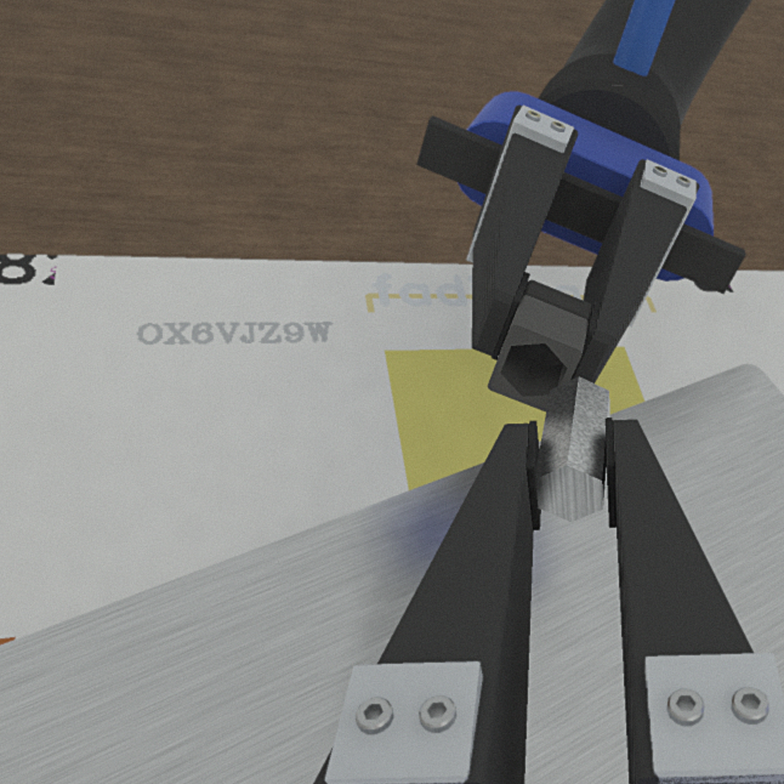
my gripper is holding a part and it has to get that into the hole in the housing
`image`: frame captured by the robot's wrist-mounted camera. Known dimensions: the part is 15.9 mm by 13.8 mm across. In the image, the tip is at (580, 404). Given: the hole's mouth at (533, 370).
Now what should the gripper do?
Tilt the part's tail end 3° left and 3° toward the camera, pivoting on its tip. Roll it 24° clockwise, as seen from its tail end. Move the part 13 mm left and 4 mm toward the camera. Then push it straight in.
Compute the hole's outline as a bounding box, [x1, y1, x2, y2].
[501, 343, 565, 396]
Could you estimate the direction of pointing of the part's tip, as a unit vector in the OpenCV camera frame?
[0.08, -0.62, 0.78]
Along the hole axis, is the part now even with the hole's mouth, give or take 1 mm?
No
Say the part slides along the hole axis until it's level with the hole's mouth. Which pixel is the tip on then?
(581, 396)
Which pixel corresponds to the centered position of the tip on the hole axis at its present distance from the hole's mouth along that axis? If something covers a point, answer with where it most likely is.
(531, 377)
